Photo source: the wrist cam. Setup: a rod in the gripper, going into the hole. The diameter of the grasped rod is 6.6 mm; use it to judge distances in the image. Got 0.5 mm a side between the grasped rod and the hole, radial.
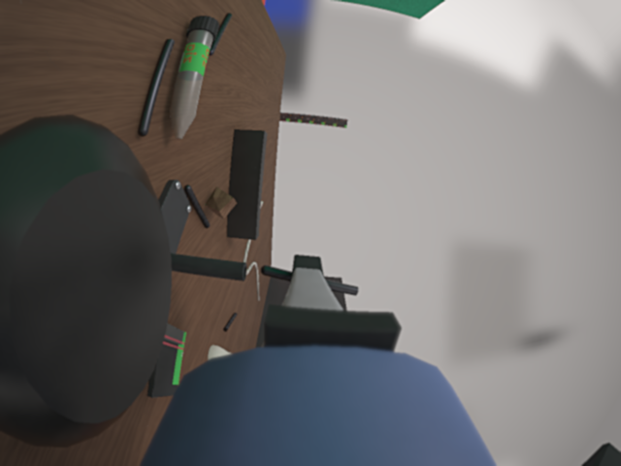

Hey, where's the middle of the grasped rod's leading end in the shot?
(260, 269)
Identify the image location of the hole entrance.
(245, 271)
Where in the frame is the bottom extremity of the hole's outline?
(244, 278)
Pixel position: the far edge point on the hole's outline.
(246, 272)
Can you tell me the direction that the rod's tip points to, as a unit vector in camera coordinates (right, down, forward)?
[-0.94, -0.26, -0.21]
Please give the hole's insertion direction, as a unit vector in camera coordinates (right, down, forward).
[-0.99, -0.09, -0.04]
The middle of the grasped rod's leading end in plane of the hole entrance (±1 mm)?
No
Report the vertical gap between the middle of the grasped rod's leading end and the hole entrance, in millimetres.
10 mm
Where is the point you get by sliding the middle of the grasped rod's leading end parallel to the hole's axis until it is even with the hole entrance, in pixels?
(244, 267)
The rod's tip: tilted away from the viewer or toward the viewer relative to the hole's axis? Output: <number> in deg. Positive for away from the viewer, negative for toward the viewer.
-12
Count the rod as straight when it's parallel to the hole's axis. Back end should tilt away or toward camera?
toward
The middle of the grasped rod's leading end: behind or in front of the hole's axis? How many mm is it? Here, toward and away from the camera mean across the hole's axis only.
Unclear from this view: somewhere between 14 mm in front and 0 mm. I'd look again from closer, or from another side.
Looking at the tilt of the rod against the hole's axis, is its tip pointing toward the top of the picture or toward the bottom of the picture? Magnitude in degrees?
Up, 8 degrees
